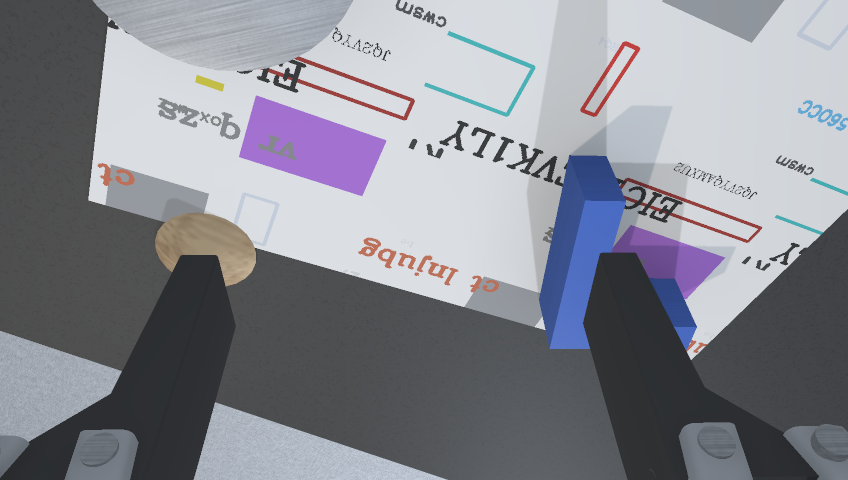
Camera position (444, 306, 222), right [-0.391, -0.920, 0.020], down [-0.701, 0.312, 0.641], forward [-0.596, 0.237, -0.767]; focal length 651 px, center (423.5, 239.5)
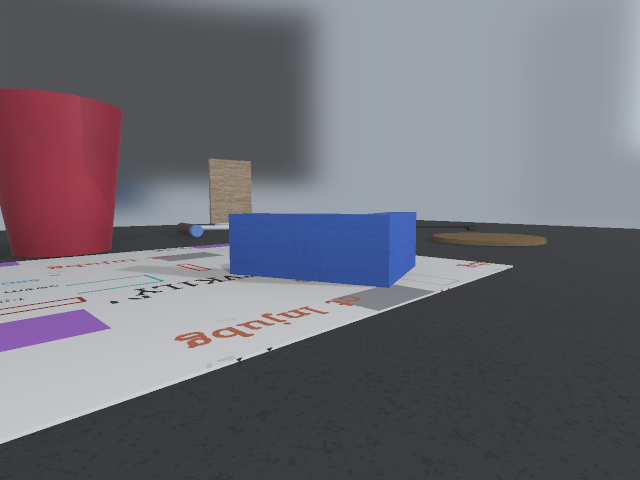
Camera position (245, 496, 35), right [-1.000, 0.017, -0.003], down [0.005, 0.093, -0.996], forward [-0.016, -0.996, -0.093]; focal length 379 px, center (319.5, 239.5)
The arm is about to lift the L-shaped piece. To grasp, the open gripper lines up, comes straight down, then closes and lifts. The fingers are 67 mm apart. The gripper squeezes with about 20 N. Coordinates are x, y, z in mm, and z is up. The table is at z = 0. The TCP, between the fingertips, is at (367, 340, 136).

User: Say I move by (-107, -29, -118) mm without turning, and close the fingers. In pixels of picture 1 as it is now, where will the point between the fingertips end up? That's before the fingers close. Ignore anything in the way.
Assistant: (579, 240)

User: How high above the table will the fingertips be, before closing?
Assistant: 18 mm

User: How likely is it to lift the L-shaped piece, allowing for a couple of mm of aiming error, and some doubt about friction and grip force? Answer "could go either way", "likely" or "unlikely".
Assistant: likely

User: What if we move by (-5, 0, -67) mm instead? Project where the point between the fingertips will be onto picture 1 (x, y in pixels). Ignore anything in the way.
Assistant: (417, 129)

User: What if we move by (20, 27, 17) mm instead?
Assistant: (199, 331)
